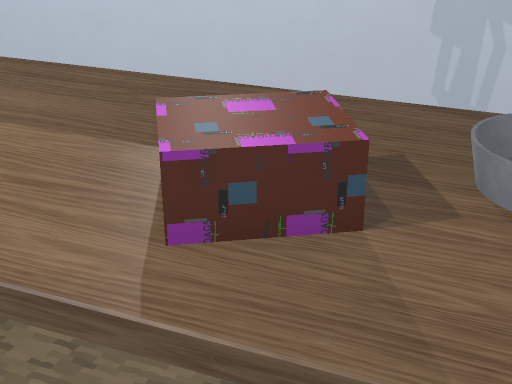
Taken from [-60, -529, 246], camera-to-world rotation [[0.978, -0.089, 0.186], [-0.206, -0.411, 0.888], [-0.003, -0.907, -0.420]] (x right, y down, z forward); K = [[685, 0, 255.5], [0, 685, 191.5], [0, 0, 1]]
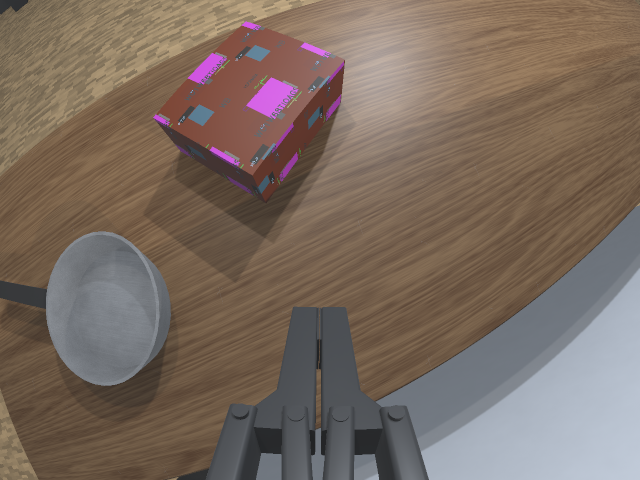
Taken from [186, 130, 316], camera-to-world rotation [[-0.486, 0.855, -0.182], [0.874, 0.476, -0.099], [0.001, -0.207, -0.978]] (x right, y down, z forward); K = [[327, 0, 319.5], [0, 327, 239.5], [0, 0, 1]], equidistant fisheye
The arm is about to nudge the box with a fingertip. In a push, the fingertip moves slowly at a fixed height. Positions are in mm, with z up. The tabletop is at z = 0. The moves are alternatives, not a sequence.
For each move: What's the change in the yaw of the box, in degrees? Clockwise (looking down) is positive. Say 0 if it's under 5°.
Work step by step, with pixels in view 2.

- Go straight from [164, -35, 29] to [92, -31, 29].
Center of mass: [254, 105]
Path: [184, 201] to [227, 144]
The line of the push goes through the center of mass.
That leaves almost no lever to turn it.
Answer: 0

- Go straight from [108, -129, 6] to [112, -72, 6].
Center of mass: [254, 105]
Path: [161, 134] to [193, 153]
Looking along the push, its line passes 71 mm right of the center of mass.
Pushing on the right turns it counterclockwise.
Answer: -19

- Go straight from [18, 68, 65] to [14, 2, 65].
Center of mass: [254, 105]
Path: [350, 107] to [290, 78]
Looking along the push, its line passes 31 mm right of the center of mass.
Pushing on the right turns it counterclockwise.
Answer: -15

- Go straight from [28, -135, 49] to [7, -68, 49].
Center of mass: [254, 105]
Path: [185, 61] to [241, 63]
Looking along the push, its line passes 47 mm left of the center of mass.
Pushing on the left turns it clockwise.
Answer: 16
